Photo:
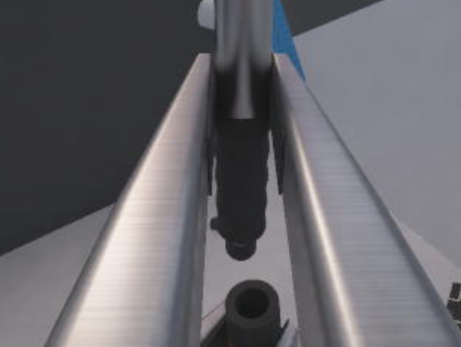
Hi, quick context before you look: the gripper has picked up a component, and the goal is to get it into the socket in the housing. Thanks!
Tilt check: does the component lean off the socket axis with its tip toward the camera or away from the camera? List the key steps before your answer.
If it were straight, the component would be seen about 45° from end-on
It's seen about 38° from end-on
Its back end leans 45 - 38 = 7° toward the camera, so its tip points away from the camera
Final answer: Away
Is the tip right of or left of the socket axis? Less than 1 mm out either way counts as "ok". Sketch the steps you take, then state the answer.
Tip at (240, 247), socket at (251, 302)
Gap along the axis ≈ 17.4 mm
Pushed straight in, it lands at (245, 291)
Its miss has a component of 5.3 px left
Scale that way ≈ 3.34 px/mm
Offset = 5.3 / 3.34 = 1.6 mm
Final answer: Left
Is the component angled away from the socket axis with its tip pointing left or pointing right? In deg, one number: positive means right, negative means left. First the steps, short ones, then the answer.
Tip at (240, 247)
50 mm back along its center line: (242, 108)
If it were straight, that would be at (224, 95)
The difference has a component of 15.9 px right
At about 4.06 px/mm, that's 15.9 / 4.06 = 3.9 mm
Its back end leans asin(3.9 / 50) = 4° that way, so its tip points left
Final answer: -4
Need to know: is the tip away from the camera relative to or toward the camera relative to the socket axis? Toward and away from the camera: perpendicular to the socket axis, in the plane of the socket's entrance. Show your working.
Tip at (240, 247), socket at (251, 302)
Gap along the axis ≈ 17.4 mm
Pushed straight in, it lands at (245, 291)
Its miss has a component of 11.5 px away from the camera
Scale that way ≈ 2.95 px/mm
Offset = 11.5 / 2.95 = 3.9 mm
Final answer: Away
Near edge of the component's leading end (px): (242, 260)
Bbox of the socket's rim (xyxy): [234, 287, 268, 318]
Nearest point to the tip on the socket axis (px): (247, 257)
